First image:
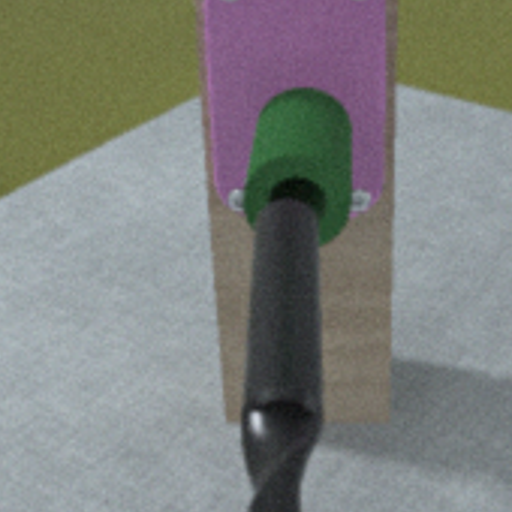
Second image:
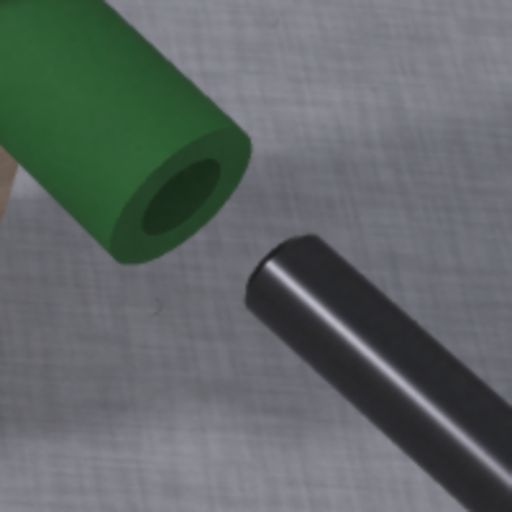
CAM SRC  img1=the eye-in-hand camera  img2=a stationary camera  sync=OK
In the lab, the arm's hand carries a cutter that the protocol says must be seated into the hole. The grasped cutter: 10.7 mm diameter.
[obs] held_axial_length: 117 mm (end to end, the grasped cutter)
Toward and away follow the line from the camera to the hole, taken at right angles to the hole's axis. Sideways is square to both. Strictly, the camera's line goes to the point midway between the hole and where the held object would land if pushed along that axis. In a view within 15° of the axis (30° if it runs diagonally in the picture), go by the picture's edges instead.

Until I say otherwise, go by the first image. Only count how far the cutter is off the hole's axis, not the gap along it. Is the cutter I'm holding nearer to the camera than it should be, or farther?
It's nearer than it should be.
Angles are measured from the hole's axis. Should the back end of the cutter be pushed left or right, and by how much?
Left, 2.2°
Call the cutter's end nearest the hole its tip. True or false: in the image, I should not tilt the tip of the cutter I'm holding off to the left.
True
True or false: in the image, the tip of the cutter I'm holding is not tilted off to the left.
False
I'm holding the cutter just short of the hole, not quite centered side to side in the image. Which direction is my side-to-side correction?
Rightward.
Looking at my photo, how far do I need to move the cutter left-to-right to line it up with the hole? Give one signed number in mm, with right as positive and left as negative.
+1.3 mm
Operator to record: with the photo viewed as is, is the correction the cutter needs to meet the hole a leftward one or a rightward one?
Rightward
